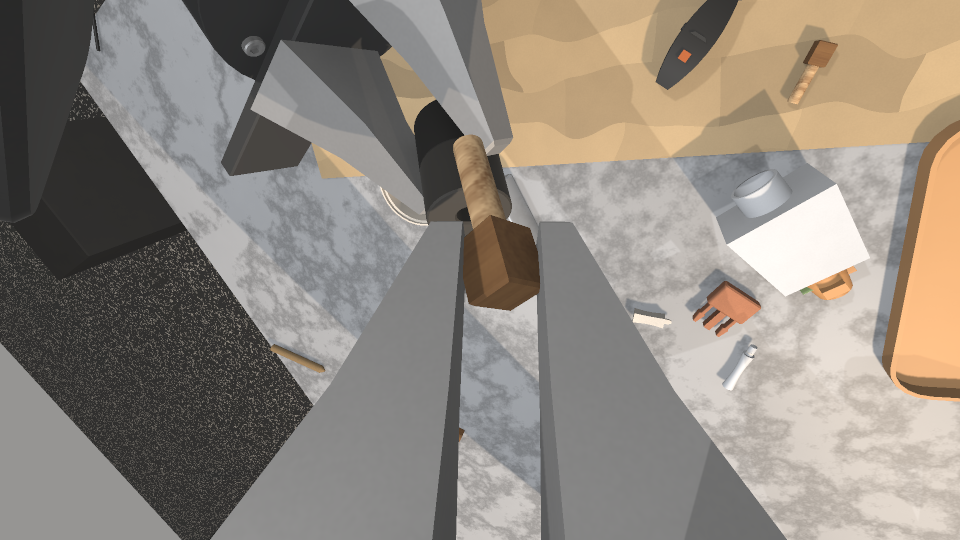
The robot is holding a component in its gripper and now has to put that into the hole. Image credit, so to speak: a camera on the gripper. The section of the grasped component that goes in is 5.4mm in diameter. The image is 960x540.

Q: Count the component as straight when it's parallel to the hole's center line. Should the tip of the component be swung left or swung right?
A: It should be swung right.
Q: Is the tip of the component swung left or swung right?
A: It's swung left.
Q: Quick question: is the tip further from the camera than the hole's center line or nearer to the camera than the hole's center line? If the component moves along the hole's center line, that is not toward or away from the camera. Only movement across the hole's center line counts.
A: nearer
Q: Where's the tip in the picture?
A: x=467, y=146
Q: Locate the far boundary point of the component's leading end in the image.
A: x=469, y=156
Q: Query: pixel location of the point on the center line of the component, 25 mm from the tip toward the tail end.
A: x=502, y=270
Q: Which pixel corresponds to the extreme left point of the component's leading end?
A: x=453, y=149
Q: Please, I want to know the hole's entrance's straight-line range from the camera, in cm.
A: 9.2 cm
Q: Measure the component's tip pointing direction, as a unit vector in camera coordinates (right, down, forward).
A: [-0.22, -0.85, 0.48]
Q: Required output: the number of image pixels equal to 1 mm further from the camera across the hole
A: 2.6
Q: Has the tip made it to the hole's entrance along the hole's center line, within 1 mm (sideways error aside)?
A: yes
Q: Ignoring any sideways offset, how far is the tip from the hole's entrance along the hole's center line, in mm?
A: 0.3 mm
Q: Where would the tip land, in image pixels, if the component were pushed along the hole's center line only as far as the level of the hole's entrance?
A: x=467, y=145
